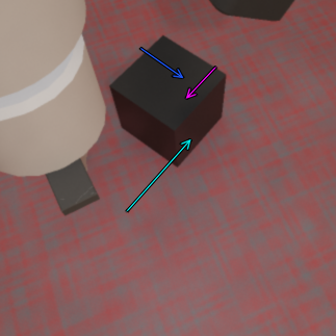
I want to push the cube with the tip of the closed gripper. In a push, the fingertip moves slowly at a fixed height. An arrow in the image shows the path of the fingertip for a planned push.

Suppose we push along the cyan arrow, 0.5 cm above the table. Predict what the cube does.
It slides, and turns counterclockwise by about 40° (seen from above).
